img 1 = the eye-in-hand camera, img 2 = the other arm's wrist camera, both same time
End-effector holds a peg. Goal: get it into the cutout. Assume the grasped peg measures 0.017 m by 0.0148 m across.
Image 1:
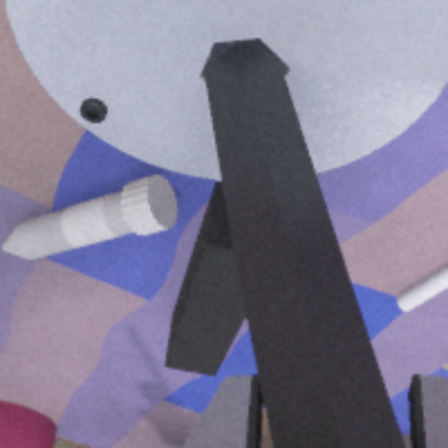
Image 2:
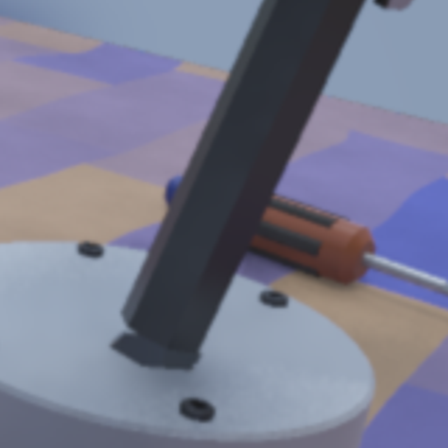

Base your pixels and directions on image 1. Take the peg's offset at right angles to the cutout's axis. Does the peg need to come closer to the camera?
No.
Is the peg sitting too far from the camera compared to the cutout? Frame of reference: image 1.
No
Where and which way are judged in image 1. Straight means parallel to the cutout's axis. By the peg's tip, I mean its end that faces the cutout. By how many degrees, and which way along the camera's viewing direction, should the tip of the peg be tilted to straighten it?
6.6° toward the camera
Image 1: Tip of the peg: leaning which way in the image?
Left
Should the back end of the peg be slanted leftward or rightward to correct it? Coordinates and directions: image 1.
It should be slanted leftward.
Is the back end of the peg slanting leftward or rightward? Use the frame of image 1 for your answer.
It slants rightward.
